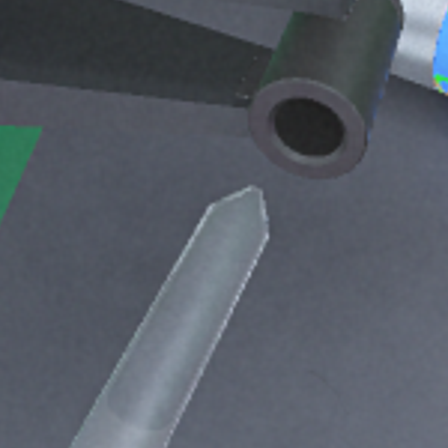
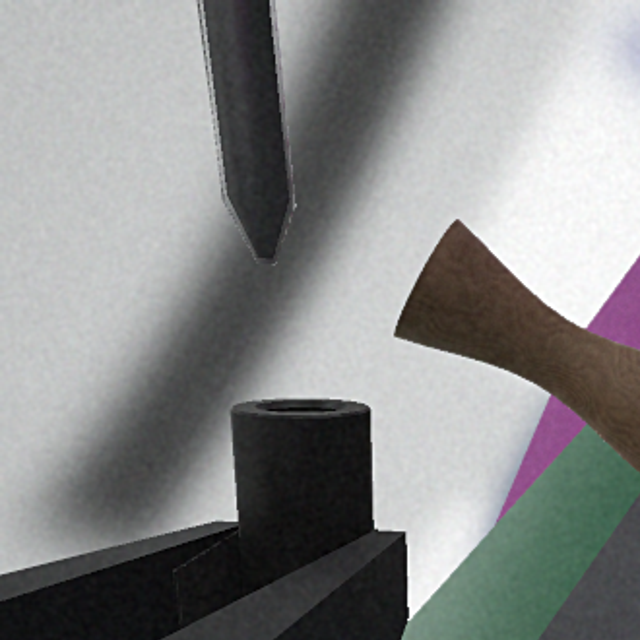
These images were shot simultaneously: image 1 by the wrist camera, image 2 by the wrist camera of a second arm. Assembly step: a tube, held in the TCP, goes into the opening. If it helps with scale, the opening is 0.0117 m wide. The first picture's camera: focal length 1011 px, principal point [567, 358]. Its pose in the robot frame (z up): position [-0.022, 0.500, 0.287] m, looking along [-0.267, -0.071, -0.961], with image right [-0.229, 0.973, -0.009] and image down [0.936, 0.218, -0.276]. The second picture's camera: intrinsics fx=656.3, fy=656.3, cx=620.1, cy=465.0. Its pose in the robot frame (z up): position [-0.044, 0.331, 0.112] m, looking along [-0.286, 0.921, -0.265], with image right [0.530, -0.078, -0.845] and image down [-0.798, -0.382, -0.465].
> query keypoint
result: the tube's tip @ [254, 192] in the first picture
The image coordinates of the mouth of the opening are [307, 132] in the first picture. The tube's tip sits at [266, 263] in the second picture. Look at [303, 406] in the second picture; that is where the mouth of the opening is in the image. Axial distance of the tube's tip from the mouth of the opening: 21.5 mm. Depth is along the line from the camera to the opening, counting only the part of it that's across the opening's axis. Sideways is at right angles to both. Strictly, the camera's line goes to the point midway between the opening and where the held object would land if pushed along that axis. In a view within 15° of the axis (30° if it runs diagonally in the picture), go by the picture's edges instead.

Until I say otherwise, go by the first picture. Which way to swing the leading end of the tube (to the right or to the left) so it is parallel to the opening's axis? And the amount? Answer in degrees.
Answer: Left, 3.5 deg

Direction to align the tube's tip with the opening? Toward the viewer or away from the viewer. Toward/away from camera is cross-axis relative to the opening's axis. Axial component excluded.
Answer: Away

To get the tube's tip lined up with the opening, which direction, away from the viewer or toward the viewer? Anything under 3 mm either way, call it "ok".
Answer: ok

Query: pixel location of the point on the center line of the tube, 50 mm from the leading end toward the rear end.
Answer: [125, 435]

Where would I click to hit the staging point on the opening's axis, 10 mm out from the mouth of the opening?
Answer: [294, 166]

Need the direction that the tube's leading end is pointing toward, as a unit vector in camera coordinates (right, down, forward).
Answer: [0.09, -0.69, 0.72]

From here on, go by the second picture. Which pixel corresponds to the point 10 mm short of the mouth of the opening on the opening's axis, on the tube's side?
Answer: [300, 342]

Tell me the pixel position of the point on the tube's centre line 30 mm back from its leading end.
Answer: [240, 33]

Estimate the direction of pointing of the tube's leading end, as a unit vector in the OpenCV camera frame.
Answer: [-0.03, 0.96, 0.27]

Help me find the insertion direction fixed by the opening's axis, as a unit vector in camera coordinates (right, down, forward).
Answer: [-0.06, 0.97, 0.22]

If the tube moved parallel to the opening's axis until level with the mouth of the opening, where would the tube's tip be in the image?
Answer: [274, 407]

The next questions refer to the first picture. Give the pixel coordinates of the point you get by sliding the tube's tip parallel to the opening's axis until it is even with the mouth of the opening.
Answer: [286, 114]

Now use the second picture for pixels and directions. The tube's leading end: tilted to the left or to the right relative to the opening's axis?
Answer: Right
